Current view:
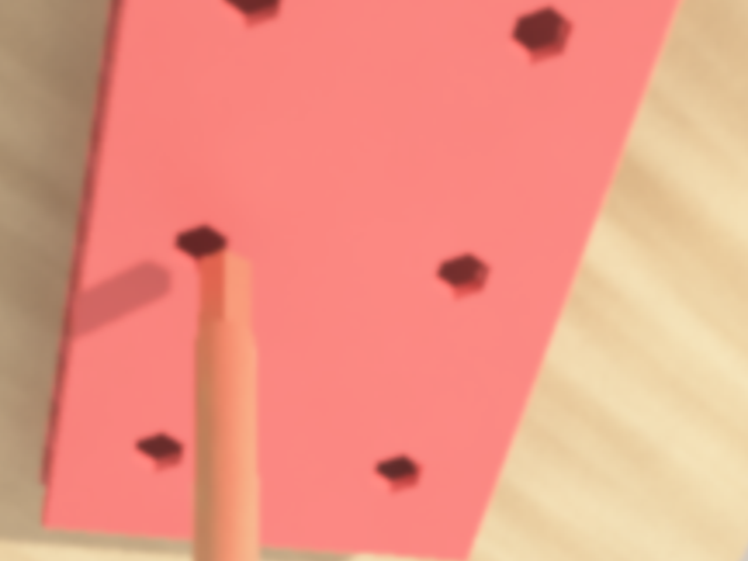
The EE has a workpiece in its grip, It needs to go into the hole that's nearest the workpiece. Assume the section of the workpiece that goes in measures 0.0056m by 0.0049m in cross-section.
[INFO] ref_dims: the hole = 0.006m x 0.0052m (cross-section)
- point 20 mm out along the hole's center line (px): (211, 395)
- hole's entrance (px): (200, 248)

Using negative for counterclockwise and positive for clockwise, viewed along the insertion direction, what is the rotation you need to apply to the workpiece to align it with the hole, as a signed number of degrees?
+10°
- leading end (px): (224, 271)
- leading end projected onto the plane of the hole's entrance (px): (222, 243)
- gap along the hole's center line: 3.9 mm

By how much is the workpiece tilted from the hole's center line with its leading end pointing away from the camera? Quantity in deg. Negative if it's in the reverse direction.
1
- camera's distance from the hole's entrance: 22.9 cm
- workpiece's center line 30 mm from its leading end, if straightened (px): (243, 503)

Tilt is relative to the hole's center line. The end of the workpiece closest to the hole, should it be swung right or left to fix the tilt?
It should be swung left.

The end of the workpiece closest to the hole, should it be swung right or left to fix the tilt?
It should be swung left.
